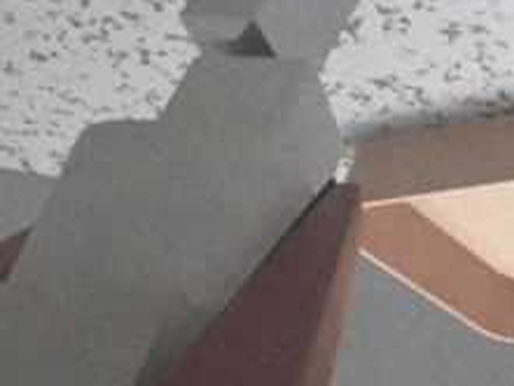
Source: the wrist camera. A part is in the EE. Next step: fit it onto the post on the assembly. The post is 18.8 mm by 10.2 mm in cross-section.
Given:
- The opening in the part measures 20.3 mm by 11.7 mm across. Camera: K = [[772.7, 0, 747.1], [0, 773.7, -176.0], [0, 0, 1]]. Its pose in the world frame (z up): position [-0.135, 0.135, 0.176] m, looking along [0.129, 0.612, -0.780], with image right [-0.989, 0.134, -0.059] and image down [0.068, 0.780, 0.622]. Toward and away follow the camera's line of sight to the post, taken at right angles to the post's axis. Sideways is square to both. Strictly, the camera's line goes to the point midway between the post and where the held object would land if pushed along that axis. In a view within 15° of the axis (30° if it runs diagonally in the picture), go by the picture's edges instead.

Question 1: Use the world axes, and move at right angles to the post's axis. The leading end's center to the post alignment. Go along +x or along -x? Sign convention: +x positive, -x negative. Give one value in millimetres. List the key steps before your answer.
Move right ≈ -6.6 mm, along [-0.71, 0.70, 0.00]
Move to the far side ≈ -1.7 mm, along [0.70, 0.71, 0.00]
x: -6.6 × -0.71 + -1.7 × 0.7 = 3.5 mm
So: 3.5
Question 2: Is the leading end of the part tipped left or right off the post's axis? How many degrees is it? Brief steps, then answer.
Leading end at x=276, y=103
30 mm back along its center line: x=157, y=357
If it were straight, that would be at x=128, y=354
The difference has a component of 28.0 px right
At about 10.08 px/mm, that's 28.0 / 10.08 = 2.8 mm
Its rear end leans asin(2.8 / 30) = 5° that way, so its leading end points left
So: Left, 5°
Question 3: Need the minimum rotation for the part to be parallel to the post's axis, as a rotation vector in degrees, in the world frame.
[2, 5, 0]
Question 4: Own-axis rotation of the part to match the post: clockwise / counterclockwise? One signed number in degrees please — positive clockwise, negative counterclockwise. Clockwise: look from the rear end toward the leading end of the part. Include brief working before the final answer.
Across its leading end, its midline runs from x=219, y=101 to x=332, y=105
Matched to the post, that would run from x=221, y=105 to x=330, y=102
So it's rolled about 8° clockwise
So: -8
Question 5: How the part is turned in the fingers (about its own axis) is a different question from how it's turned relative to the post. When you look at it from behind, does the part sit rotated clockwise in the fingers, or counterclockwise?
clockwise
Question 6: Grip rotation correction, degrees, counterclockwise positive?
+8°
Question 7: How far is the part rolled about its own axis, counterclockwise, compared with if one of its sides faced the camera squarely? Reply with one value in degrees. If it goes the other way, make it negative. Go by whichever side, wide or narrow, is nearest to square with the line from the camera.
25
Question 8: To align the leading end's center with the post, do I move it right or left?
Left
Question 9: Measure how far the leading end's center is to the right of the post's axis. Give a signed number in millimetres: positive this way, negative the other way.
6.6
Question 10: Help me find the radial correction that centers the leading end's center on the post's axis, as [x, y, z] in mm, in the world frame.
[3.5, -5.8, 0.0]
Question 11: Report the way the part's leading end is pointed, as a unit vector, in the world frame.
[0.09, -0.04, -1.00]
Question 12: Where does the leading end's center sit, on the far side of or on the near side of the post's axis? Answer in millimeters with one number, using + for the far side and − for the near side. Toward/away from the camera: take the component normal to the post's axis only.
1.7
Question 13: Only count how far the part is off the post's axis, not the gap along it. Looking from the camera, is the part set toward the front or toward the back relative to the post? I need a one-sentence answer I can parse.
It is set toward the back.
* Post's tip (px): x=235, y=72
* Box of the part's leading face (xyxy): [192, 52, 347, 147]
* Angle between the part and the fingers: 30°
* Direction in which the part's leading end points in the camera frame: [-0.04, -0.64, 0.76]
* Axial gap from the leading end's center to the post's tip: 1.2 mm
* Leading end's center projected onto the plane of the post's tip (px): x=280, y=95
